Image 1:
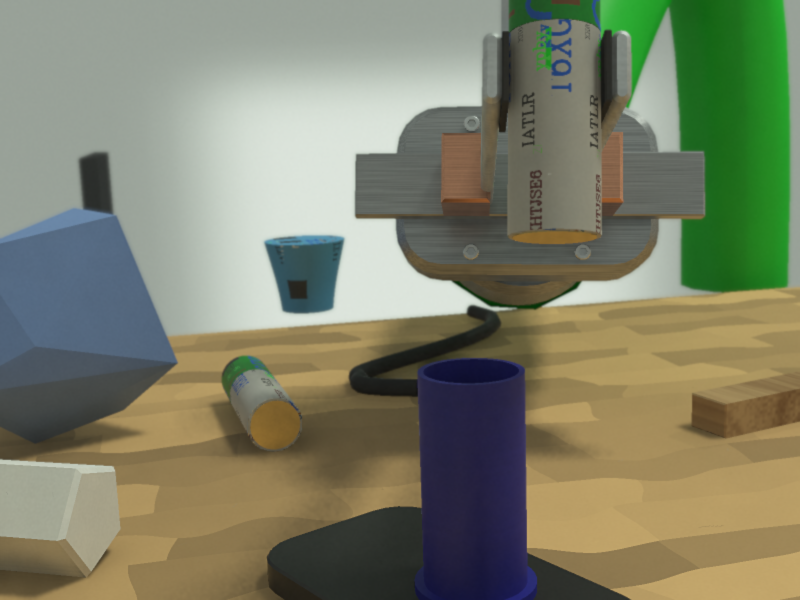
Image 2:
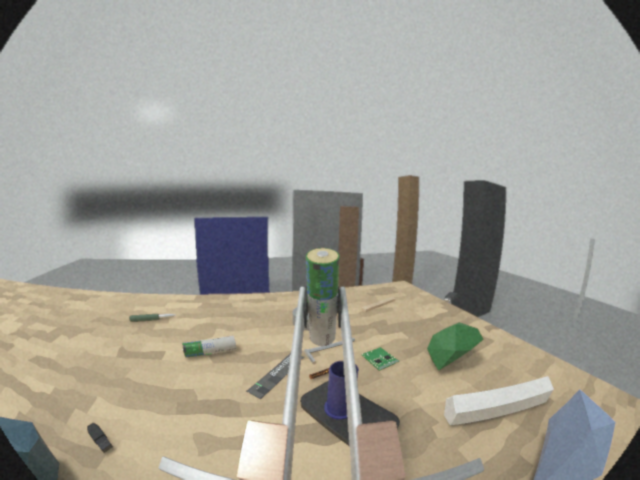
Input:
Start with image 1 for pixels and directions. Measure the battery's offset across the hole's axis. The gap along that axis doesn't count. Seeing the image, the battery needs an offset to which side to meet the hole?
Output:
The left
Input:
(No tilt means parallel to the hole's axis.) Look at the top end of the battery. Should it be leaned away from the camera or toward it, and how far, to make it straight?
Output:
Toward the camera, 16 degrees
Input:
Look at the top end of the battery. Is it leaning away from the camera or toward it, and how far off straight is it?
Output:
Away from the camera, 16 degrees
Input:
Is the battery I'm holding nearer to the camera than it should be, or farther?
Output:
It's nearer than it should be.
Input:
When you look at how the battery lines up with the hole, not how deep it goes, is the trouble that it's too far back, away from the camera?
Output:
No
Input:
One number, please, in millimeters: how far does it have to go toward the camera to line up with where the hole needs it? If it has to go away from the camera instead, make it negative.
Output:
-2.6 mm
